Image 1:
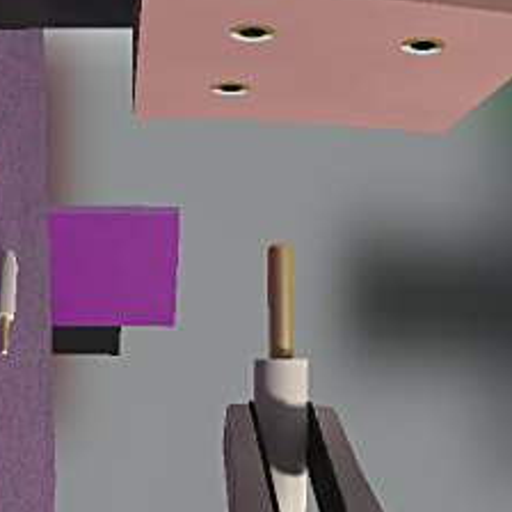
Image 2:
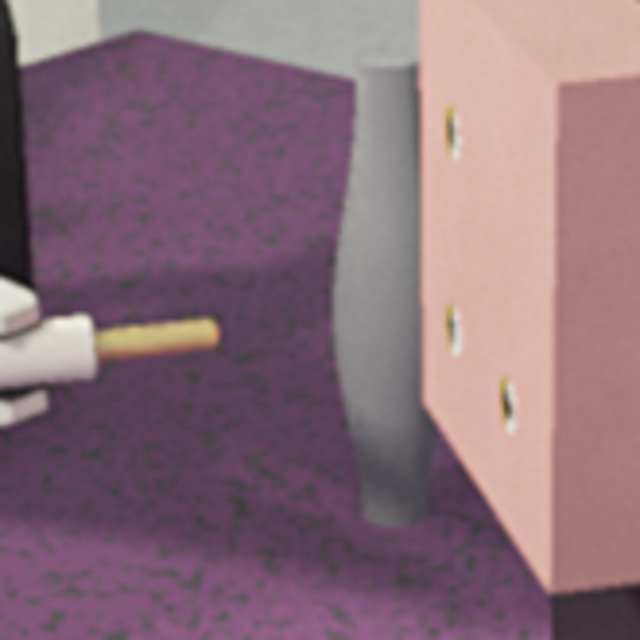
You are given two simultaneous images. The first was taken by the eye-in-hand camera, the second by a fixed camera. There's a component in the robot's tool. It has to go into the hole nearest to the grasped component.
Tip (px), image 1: [280, 244]
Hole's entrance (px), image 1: [252, 32]
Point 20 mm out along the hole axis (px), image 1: [255, 150]
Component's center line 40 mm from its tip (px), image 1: [279, 500]
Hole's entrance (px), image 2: [453, 329]
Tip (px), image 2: [215, 333]
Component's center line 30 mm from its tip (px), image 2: [5, 356]
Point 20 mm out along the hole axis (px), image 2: [315, 344]
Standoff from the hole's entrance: 34.7 mm
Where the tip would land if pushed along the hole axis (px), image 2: [456, 306]
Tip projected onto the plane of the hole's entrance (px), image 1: [275, 37]
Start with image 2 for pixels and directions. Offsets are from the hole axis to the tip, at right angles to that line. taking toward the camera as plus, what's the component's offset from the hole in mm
+3.2 mm
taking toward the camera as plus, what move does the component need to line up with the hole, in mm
-3.2 mm
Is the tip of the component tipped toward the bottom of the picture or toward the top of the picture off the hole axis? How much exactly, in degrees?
0°
